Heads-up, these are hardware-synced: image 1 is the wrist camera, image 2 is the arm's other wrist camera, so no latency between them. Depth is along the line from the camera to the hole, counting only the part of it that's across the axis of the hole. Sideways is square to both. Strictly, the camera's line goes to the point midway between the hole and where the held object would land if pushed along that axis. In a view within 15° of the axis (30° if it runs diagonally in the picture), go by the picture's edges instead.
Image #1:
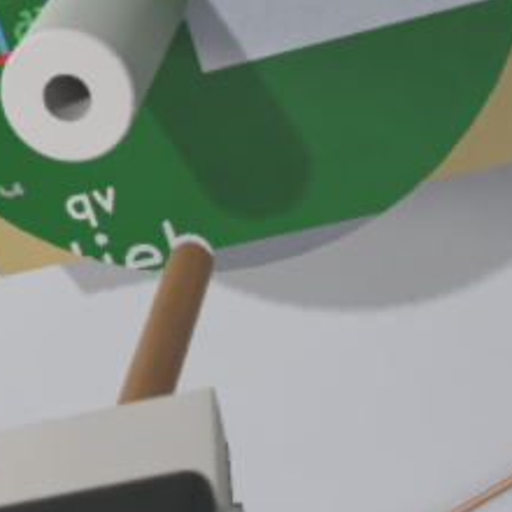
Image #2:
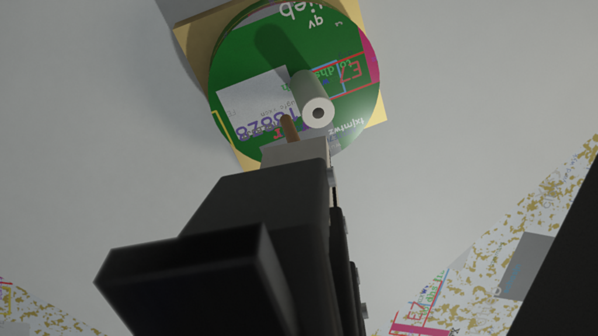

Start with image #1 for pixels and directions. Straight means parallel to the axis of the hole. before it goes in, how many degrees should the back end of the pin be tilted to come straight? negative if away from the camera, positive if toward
+3°
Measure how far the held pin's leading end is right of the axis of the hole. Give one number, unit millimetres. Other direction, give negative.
21.6
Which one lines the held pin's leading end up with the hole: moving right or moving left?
Left
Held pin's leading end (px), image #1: (191, 262)
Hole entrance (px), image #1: (67, 98)
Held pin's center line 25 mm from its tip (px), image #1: (150, 384)
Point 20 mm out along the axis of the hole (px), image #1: (29, 163)
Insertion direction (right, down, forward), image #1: [0.19, -0.58, 0.79]
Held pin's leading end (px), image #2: (285, 119)
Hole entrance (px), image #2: (318, 113)
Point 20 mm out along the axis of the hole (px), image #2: (326, 130)
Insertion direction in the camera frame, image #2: [-0.16, -0.52, 0.84]
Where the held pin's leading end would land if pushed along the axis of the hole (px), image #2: (279, 99)
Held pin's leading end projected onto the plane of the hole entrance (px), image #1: (220, 175)
